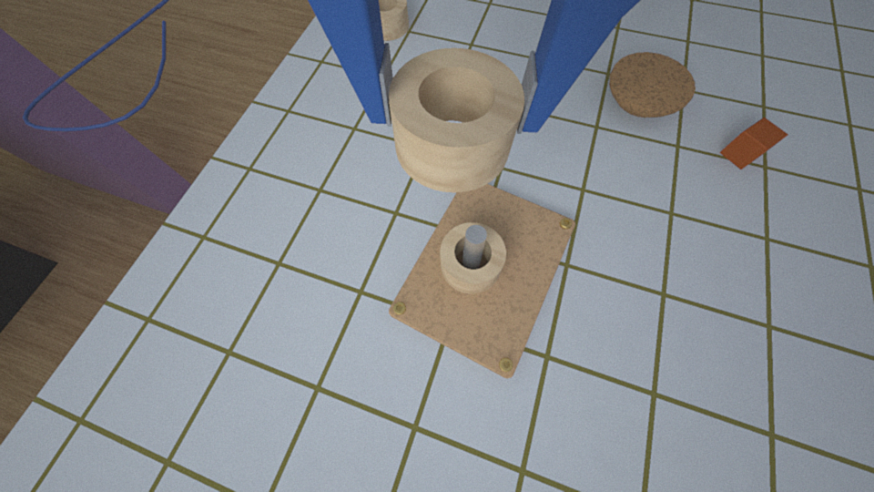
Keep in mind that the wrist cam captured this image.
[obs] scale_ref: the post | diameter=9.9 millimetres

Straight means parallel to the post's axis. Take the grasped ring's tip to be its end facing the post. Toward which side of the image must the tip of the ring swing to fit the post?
Right

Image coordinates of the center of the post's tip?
(476, 234)

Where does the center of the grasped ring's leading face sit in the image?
(452, 145)

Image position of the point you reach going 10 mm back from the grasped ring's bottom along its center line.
(454, 121)

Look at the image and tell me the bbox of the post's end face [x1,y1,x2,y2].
[465, 224, 486, 244]

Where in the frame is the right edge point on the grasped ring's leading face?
(508, 151)

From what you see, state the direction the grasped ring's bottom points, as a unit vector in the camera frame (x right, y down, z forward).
[-0.02, 0.42, 0.91]

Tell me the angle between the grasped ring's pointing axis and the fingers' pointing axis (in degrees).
0

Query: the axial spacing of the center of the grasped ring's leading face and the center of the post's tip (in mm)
62

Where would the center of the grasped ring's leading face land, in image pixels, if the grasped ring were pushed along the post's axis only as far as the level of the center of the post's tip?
(450, 232)

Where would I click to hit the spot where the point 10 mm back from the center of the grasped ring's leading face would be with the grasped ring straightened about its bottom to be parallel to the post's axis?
(452, 121)
